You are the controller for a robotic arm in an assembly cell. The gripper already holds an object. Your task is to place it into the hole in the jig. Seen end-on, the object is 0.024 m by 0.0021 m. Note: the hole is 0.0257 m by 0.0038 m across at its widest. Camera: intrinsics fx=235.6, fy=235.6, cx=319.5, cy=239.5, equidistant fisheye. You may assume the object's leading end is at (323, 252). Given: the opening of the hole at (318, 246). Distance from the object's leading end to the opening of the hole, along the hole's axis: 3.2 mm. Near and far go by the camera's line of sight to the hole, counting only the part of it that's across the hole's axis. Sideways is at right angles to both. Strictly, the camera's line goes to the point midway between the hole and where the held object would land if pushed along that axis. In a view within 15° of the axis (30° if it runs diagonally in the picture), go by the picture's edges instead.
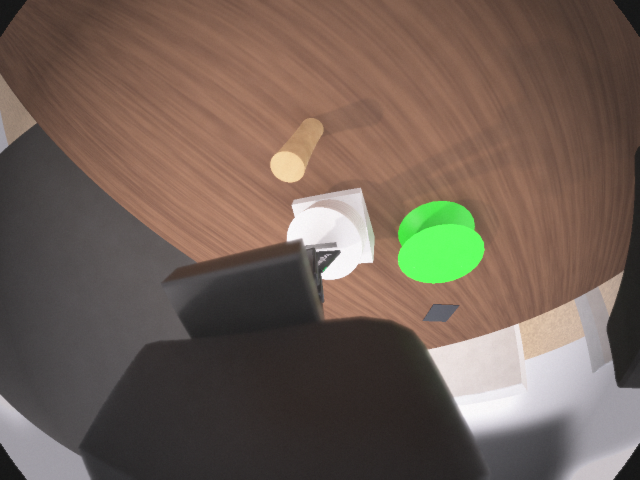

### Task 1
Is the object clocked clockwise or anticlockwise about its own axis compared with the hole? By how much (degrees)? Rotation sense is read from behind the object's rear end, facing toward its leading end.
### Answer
1° clockwise

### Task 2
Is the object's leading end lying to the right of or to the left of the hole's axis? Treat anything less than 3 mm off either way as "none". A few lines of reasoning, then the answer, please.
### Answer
Leading end at (323, 252), hole at (318, 246)
Gap along the axis ≈ 3.2 mm
Pushed straight in, it lands at (325, 250)
Its miss has a component of 7.4 px to the right
Scale that way ≈ 1.47 px/mm
Offset = 7.4 / 1.47 = 5.0 mm
Final answer: right

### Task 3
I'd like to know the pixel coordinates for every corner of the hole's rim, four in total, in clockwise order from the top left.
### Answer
(301, 245), (336, 242), (337, 247), (302, 250)

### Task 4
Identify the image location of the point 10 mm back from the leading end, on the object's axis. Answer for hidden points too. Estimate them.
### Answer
(318, 257)

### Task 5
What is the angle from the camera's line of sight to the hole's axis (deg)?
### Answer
31

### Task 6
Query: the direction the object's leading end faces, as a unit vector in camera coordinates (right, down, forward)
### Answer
[0.38, -0.29, 0.88]
